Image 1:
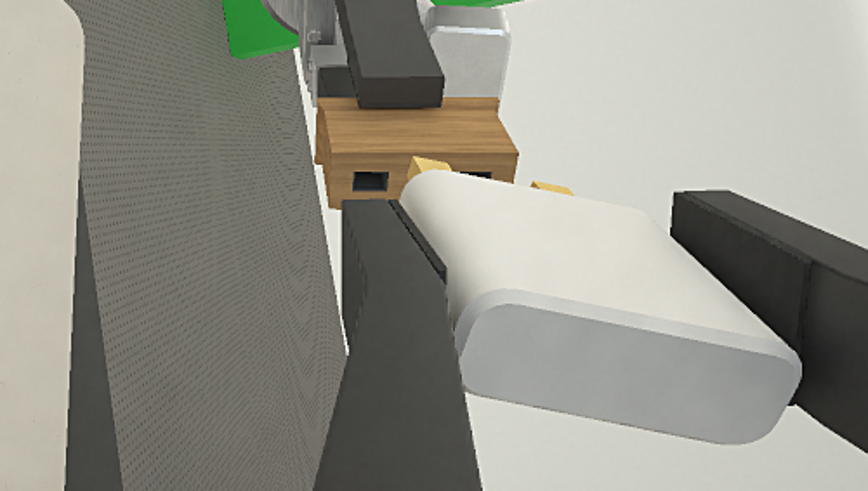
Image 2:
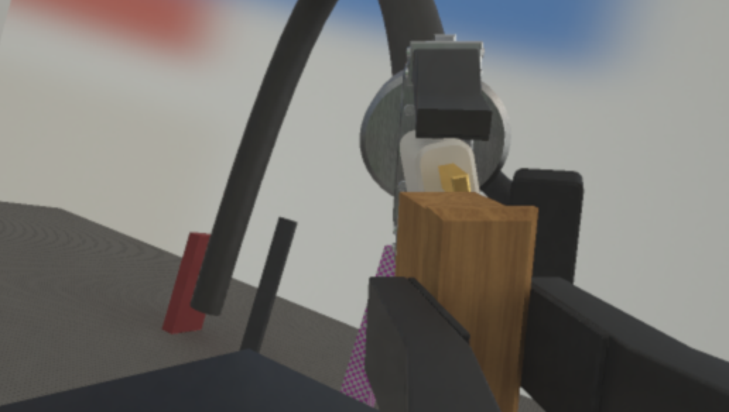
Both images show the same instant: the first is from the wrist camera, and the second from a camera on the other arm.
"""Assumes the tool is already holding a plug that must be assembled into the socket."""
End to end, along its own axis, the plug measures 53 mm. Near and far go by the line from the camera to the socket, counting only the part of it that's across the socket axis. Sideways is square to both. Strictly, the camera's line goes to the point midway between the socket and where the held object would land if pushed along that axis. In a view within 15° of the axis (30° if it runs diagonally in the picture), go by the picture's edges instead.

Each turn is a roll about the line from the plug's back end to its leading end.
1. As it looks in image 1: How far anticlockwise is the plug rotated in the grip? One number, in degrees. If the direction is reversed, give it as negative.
-13
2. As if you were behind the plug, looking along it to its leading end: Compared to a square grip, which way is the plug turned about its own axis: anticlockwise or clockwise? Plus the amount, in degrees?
13 deg clockwise
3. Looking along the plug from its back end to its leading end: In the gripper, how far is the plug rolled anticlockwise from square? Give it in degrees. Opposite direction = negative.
-13
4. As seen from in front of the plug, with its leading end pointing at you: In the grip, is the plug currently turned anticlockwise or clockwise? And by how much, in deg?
13 deg anticlockwise
